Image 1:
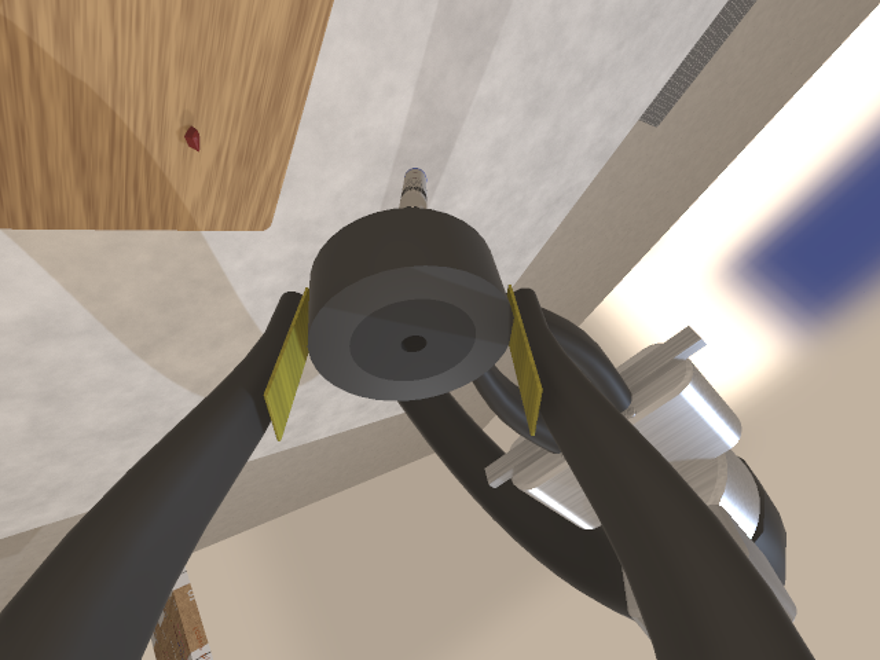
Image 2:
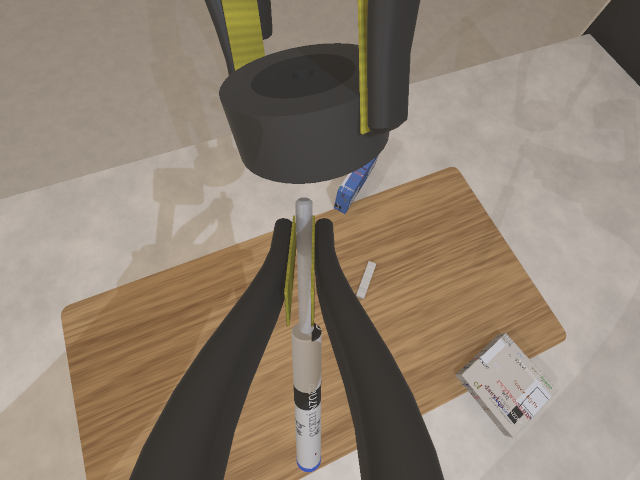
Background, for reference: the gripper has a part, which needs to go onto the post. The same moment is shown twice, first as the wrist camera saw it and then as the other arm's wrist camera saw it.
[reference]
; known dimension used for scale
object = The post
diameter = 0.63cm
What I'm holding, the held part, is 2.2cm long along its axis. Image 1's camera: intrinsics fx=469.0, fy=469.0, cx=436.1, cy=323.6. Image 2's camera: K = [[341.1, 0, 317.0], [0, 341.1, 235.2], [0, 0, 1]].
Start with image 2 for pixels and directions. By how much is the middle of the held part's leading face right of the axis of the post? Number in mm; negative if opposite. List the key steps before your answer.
Leading end at (313, 139), post at (303, 199)
Gap along the axis ≈ 20.6 mm
Pushed straight on, it lands at (313, 195)
Its miss has a component of 10.0 px right
Scale that way ≈ 2.72 px/mm
Offset = 10.0 / 2.72 = 3.7 mm
So: 3.7
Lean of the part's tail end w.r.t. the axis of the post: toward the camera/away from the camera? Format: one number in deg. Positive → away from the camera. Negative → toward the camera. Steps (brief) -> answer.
If it were straight, the part would be seen about 80° from end-on
It's seen about 60° from end-on
Its tail end leans 80 - 60 = 20° toward the camera, so its leading end points away from the camera
So: -20
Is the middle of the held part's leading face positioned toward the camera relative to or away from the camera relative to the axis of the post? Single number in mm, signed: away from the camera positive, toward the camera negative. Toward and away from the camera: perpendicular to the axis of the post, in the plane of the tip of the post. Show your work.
Image 2: leading end at (313, 139), post at (303, 199)
Image 1: leading end at (404, 283), post at (407, 273)
Let g be the gap along the axis, d the offset away from image 2's camera, and s the offset to the right in image 2
s ≈ 3.7 mm
In image 2 it looks 20.7 mm out along the axis: 0.94 g + 0.34 d - 0.01 s = 20.7
In image 1 it looks -0.8 mm across the axis (right is positive): -0.78 d + 0.62 s = -0.8
Solving: g = 20.6 mm, d = 4.0 mm
So: 4.0
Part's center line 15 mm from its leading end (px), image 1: (410, 323)
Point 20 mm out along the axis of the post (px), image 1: (405, 300)
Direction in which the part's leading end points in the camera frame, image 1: [-0.16, -0.74, 0.65]
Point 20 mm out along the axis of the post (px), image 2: (302, 143)
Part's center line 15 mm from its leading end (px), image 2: (306, 96)
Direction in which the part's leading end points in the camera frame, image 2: [0.14, 0.69, 0.71]
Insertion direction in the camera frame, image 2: [0.00, 0.90, 0.44]
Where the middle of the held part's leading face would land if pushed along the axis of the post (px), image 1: (406, 258)
